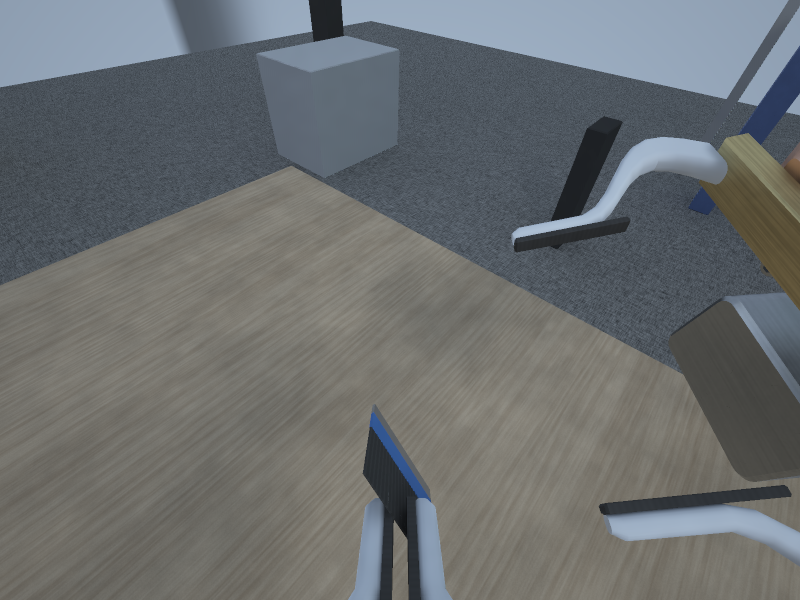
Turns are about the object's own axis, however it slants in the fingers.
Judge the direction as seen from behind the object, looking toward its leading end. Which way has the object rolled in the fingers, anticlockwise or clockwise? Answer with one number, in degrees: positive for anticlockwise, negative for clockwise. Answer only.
30
